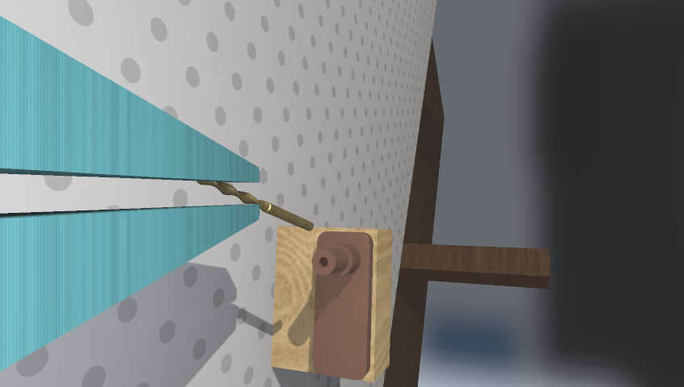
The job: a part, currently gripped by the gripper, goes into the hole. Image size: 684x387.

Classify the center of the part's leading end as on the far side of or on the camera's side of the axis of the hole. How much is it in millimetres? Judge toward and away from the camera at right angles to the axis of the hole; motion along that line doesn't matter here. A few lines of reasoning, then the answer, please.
Leading end at [310, 226], hole at [323, 262]
Gap along the axis ≈ 9.3 mm
Pushed straight in, it lands at [319, 227]
Its miss has a component of 3.4 px away from the camera
Scale that way ≈ 2.1 px/mm
Offset = 3.4 / 2.1 = 1.6 mm
=> far side, 1.6 mm

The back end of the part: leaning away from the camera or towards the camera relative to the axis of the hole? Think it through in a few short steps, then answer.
Leading end at [310, 226]
50 mm back along its center line: [222, 187]
If it were straight, that would be at [244, 222]
The difference has a component of 25.7 px away from the camera
At about 2.65 px/mm, that's 25.7 / 2.65 = 9.7 mm
Its back end leans asin(9.7 / 50) = 11° that way, so its leading end points towards the camera
=> away

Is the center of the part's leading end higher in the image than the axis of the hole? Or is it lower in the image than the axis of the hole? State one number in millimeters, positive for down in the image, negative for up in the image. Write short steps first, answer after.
Leading end at [310, 226], hole at [323, 262]
Gap along the axis ≈ 9.3 mm
Pushed straight in, it lands at [319, 227]
Its miss has a component of 34.8 px up in the image
Scale that way ≈ 2.3 px/mm
Offset = 34.8 / 2.3 = 15.1 mm
=> -15.1

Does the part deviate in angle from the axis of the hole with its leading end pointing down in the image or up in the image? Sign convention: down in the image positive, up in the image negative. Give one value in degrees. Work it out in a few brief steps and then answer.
Leading end at [310, 226]
50 mm back along its center line: [222, 187]
If it were straight, that would be at [244, 222]
The difference has a component of 37.5 px up in the image
At about 3.09 px/mm, that's 37.5 / 3.09 = 12.1 mm
Its back end leans asin(12.1 / 50) = 14° that way, so its leading end points down in the image
=> 14

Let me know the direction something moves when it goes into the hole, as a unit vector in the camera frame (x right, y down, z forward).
[0.35, 0.10, 0.93]

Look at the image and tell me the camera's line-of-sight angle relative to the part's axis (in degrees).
39°

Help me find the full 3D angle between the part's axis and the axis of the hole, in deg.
18°
